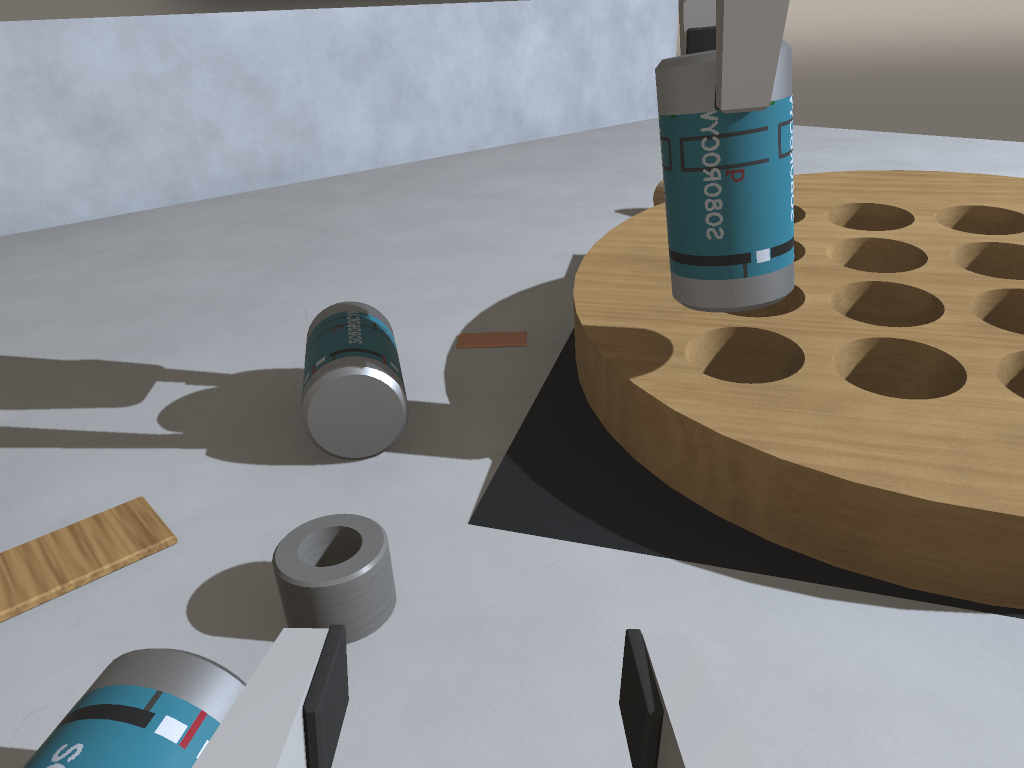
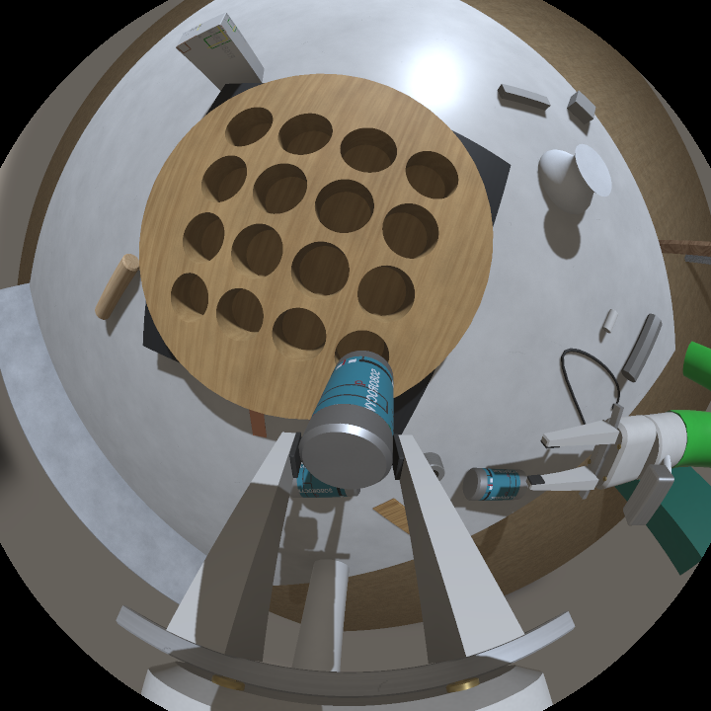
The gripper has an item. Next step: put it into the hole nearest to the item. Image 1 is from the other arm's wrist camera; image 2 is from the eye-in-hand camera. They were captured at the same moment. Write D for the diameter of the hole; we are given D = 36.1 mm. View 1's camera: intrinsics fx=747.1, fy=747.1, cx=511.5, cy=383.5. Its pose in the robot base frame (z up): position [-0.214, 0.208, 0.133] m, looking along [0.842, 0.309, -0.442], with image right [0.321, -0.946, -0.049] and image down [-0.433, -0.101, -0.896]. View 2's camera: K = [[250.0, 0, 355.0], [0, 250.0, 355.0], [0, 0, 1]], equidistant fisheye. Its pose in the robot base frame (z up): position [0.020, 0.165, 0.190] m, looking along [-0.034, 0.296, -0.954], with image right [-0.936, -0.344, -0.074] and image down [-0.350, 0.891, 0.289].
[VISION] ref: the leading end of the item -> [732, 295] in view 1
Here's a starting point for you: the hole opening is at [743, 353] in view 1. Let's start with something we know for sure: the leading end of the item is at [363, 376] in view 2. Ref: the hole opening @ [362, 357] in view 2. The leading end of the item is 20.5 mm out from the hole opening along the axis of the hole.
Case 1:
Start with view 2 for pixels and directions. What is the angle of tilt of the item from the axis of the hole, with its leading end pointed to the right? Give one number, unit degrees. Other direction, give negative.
9
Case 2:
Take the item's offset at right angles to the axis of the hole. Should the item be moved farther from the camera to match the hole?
No
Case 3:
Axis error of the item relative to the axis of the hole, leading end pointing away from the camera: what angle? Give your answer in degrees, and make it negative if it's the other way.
-3
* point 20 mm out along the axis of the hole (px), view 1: [749, 295]
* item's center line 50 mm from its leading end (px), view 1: [724, 120]
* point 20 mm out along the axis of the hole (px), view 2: [363, 368]
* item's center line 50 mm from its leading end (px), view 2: [350, 432]
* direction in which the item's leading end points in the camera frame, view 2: [0.13, -0.39, 0.91]
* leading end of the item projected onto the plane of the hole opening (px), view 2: [362, 364]
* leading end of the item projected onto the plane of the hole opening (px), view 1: [727, 354]
